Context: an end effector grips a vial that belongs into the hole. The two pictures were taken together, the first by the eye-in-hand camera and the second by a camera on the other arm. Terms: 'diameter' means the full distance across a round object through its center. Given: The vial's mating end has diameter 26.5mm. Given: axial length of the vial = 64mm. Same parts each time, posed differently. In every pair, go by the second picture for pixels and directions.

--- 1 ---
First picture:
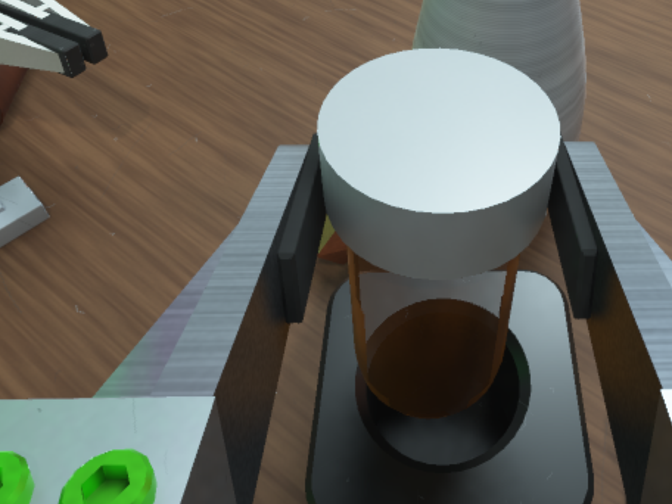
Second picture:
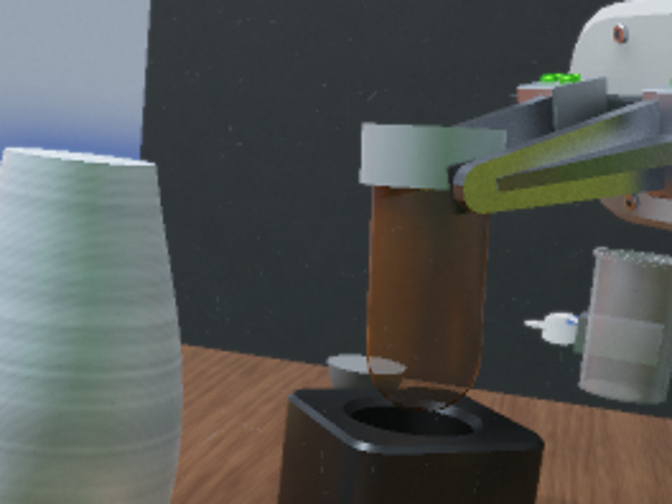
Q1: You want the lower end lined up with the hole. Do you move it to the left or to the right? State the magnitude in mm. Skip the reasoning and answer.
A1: Left, 2 mm

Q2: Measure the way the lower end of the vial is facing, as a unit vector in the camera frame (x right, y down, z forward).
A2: [-0.04, 0.98, 0.21]

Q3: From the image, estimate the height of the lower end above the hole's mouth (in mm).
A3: 2 mm

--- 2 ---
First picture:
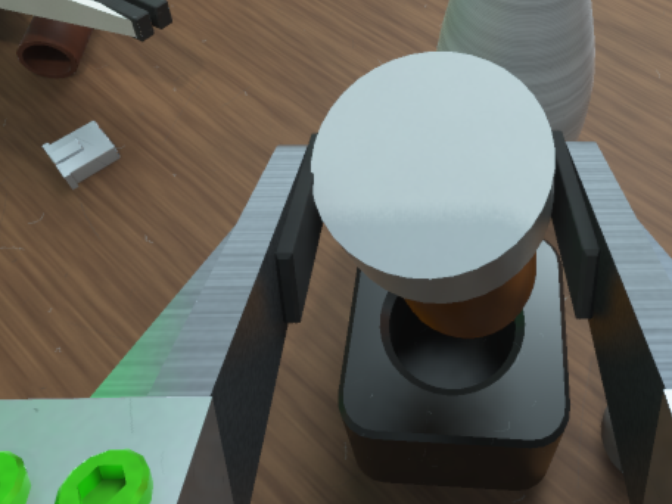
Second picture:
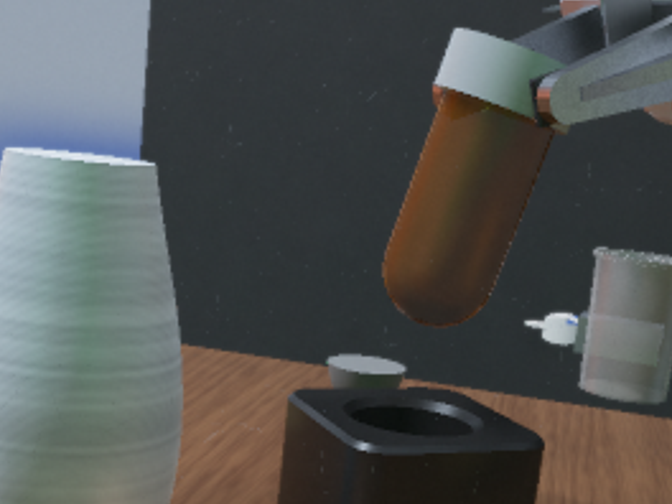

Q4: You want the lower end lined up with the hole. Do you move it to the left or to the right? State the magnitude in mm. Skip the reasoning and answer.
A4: Right, 1 mm

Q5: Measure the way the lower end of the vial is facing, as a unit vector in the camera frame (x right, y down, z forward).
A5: [-0.35, 0.92, 0.20]

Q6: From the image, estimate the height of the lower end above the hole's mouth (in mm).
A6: 22 mm

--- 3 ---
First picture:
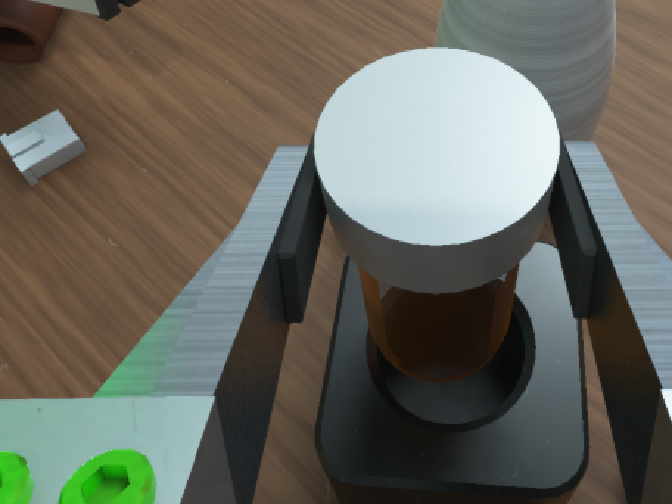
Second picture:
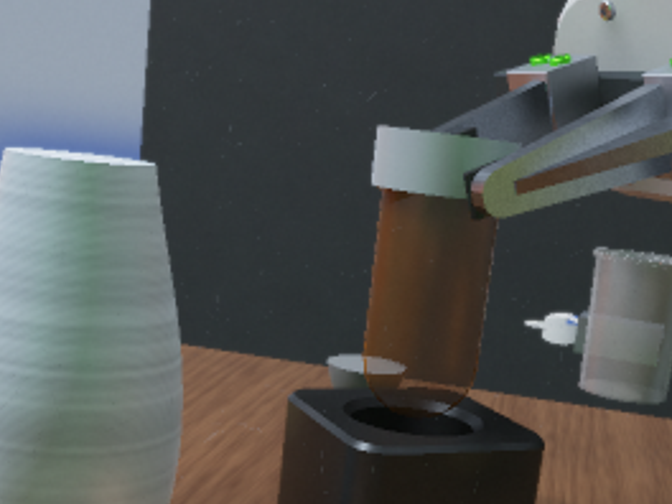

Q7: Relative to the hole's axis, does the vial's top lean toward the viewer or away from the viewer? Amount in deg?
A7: Toward, 0.1°

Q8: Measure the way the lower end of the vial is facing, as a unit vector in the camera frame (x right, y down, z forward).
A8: [-0.12, 0.97, 0.21]

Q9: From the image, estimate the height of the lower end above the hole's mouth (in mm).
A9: 1 mm

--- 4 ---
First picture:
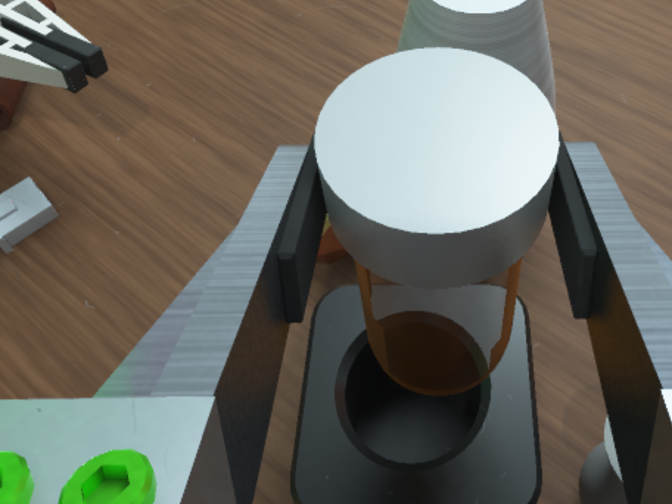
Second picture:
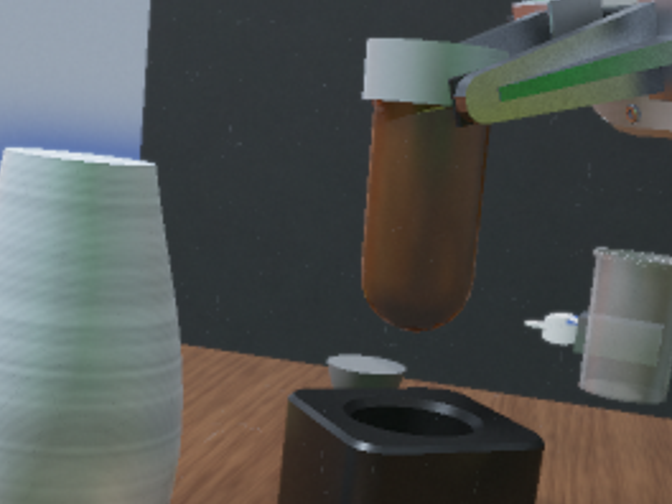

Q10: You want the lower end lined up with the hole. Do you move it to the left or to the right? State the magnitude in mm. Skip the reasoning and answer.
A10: Right, 3 mm

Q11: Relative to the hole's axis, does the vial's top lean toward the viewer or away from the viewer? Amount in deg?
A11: Toward, 1.1°

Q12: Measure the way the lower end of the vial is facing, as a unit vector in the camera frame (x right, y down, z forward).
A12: [-0.09, 0.97, 0.23]

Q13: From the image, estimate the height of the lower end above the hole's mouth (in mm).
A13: 20 mm

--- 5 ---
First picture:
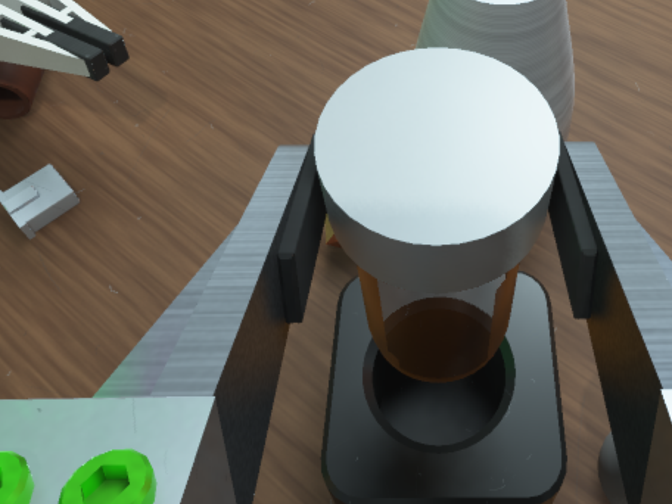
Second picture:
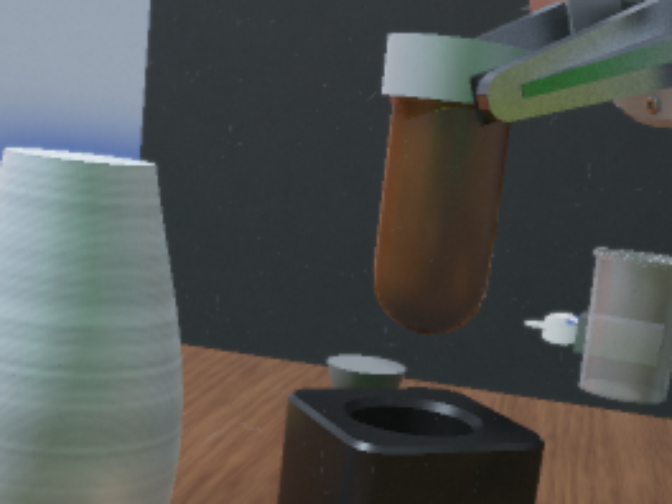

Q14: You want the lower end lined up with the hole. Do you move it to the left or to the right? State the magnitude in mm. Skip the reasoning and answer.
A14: 0 mm

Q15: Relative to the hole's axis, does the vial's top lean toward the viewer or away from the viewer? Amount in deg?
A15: 0.0°

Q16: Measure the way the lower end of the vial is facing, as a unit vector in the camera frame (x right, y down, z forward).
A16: [-0.12, 0.97, 0.21]

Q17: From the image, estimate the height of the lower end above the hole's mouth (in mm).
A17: 20 mm

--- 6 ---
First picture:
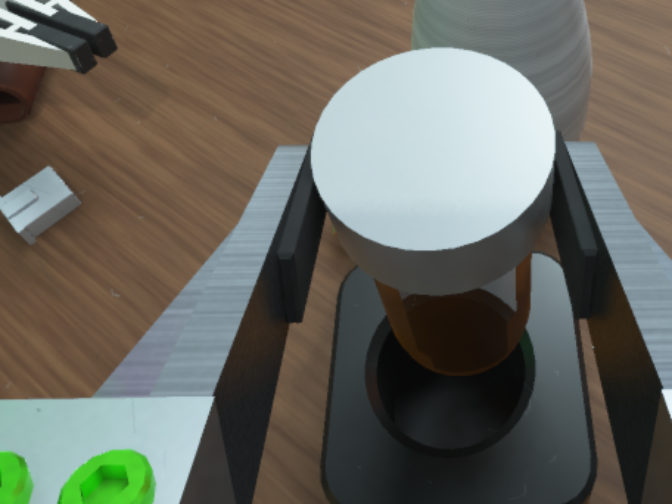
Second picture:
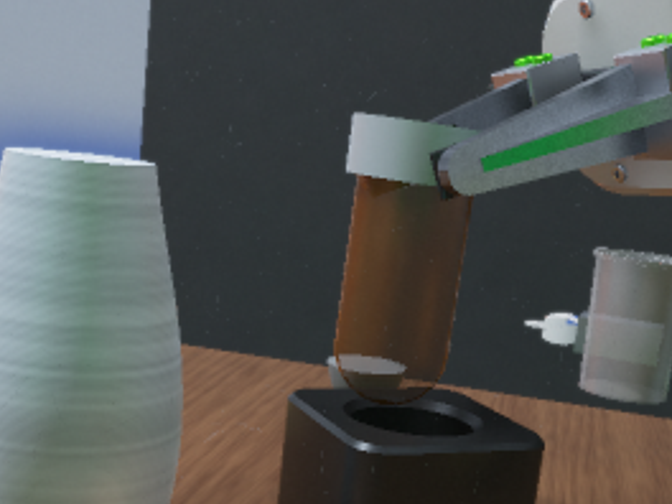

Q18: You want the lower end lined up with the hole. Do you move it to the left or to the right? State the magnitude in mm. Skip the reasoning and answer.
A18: Right, 7 mm

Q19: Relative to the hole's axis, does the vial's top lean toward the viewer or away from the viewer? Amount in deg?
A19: Away, 0.6°

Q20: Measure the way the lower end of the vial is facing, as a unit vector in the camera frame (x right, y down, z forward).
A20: [-0.15, 0.97, 0.20]

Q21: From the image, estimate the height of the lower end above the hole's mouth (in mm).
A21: 2 mm
